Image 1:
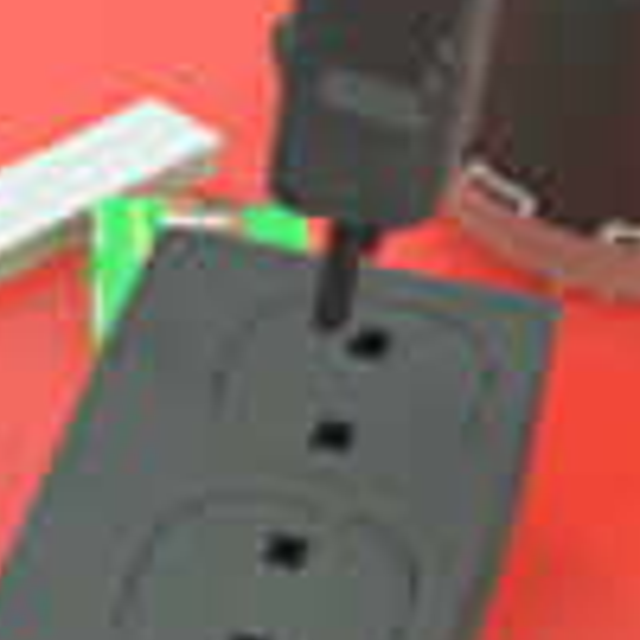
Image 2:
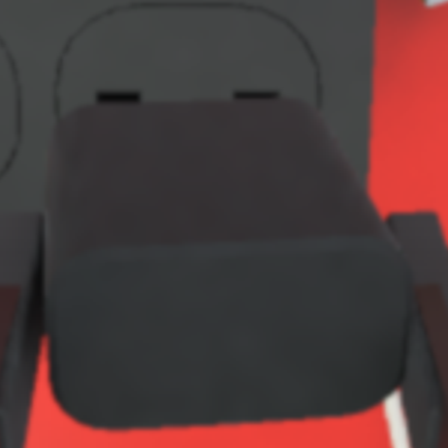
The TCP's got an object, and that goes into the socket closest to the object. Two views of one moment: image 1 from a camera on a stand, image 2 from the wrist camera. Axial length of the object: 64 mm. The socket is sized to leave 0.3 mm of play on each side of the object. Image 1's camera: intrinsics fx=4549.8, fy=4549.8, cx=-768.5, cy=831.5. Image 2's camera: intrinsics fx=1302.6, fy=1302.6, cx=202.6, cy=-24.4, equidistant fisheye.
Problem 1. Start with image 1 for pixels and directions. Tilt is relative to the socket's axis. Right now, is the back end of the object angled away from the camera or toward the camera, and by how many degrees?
Away from the camera, 6 degrees
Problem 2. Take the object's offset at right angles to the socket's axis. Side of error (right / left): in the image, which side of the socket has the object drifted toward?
Left
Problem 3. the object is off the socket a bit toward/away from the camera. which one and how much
toward, 1 mm
